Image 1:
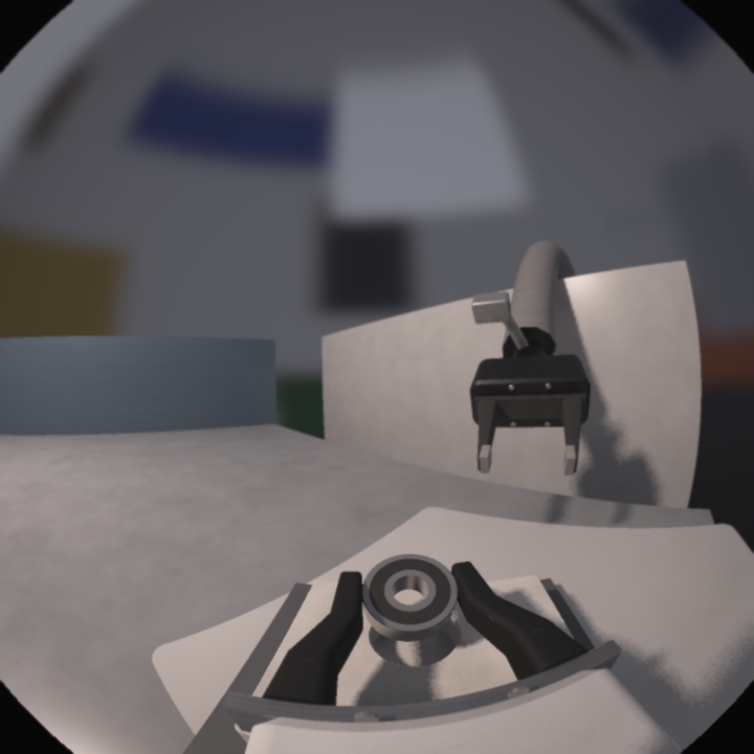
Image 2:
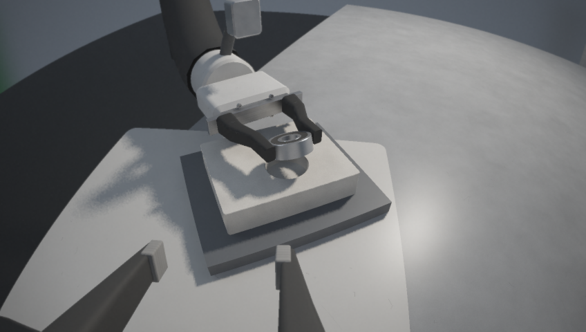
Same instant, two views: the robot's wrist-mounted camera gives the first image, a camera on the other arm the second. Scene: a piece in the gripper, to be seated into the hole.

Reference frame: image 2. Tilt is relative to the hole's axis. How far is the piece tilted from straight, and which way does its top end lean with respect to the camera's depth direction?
19 degrees, top end away from the camera
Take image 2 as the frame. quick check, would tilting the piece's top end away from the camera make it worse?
yes
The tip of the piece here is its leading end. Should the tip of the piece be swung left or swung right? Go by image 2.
It should be swung left.
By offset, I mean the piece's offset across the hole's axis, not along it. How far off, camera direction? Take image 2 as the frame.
3 mm too close to the camera.
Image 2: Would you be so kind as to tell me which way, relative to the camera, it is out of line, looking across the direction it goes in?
Toward the camera
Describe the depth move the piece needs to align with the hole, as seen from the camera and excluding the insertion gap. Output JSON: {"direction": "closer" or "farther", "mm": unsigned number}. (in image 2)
{"direction": "farther", "mm": 3}
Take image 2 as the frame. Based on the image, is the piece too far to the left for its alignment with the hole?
No
